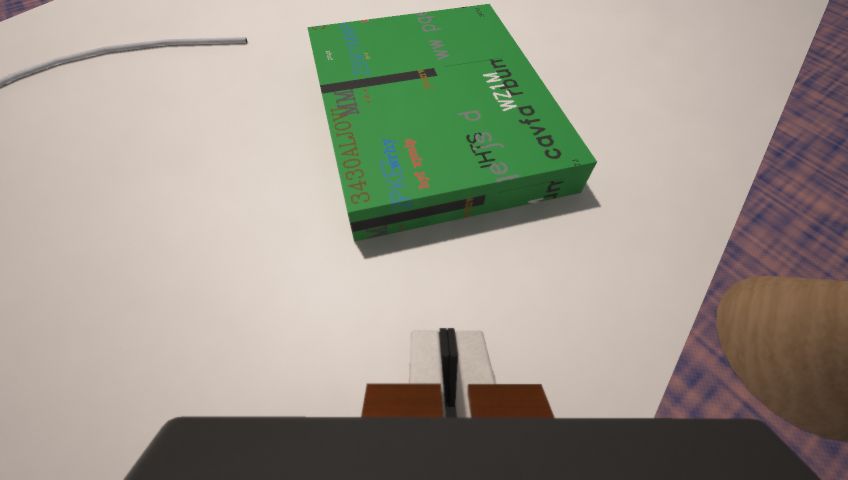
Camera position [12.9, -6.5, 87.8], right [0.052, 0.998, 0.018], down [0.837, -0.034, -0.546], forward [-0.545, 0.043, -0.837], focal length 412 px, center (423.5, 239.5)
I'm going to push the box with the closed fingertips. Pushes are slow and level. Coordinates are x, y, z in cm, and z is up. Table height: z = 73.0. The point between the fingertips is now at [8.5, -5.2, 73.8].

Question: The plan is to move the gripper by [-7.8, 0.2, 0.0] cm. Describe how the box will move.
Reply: It slides along with almost no turn.

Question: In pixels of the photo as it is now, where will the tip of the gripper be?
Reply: [435, 181]

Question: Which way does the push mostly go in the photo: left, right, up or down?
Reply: up
